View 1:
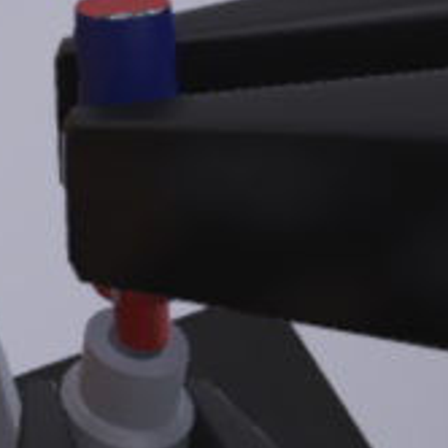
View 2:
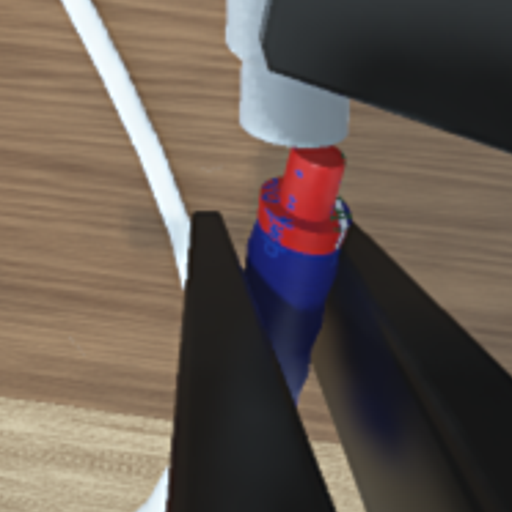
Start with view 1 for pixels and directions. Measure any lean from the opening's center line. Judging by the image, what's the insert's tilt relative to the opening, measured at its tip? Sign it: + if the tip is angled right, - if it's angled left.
11°
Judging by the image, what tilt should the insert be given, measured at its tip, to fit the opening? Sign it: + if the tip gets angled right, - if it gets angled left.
-11°
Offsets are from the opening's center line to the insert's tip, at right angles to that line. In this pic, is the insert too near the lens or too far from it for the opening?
Too near
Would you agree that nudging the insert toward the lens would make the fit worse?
Yes
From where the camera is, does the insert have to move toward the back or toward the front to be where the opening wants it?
back
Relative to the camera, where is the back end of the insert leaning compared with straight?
Away from the camera
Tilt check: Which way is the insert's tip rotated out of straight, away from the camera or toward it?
The tip is rotated 5° toward the camera.
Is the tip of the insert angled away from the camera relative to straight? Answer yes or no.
no
